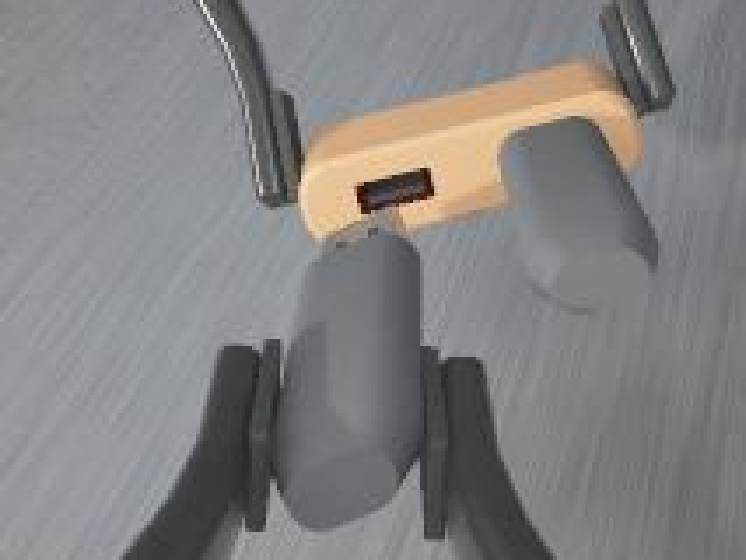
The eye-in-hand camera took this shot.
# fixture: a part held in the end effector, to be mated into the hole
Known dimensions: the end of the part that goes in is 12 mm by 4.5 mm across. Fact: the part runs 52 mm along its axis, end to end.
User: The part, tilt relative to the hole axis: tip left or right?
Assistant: right

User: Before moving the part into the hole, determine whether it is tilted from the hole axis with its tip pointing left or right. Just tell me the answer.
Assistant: right

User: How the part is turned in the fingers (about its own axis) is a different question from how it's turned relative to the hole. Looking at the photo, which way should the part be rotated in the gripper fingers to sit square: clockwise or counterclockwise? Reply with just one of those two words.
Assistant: clockwise

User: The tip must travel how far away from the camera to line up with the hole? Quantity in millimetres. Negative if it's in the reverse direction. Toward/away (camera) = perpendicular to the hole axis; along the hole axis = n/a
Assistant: -1.2

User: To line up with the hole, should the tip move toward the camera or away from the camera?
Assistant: toward

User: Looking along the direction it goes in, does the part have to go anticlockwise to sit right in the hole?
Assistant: No

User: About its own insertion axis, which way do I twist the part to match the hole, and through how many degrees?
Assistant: Clockwise, through 11.4 degrees.

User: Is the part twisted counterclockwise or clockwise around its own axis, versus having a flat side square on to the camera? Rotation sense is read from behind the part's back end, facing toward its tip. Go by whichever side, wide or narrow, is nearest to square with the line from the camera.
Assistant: counterclockwise

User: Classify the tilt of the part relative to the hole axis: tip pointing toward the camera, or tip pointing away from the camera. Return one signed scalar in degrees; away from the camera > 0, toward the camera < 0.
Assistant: -2.2

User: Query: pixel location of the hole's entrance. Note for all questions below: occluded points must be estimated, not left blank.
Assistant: [395, 190]

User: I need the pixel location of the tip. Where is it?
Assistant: [365, 231]

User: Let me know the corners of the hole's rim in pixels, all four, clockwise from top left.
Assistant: [353, 185], [428, 166], [436, 196], [361, 215]

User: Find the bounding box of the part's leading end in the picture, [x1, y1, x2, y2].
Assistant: [324, 202, 408, 260]

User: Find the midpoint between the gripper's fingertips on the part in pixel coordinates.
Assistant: [349, 384]

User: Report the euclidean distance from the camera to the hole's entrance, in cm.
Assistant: 19.2 cm

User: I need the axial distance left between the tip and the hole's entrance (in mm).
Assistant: 11.3 mm

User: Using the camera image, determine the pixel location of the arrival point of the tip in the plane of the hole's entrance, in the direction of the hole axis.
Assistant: [366, 197]
